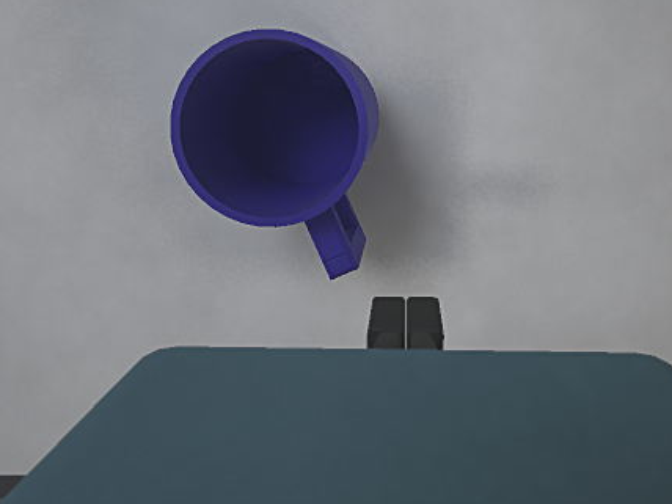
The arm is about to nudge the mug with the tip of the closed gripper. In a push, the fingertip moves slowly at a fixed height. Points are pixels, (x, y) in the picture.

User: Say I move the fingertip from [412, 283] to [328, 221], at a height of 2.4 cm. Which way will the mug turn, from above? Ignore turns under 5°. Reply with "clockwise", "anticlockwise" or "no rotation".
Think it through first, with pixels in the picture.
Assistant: In the picture, it goes mostly left.
The center of mass is at [299, 134].
The push's line passes below the center of mass.
Pushing left, below the center of mass, turns it clockwise.
Answer: clockwise
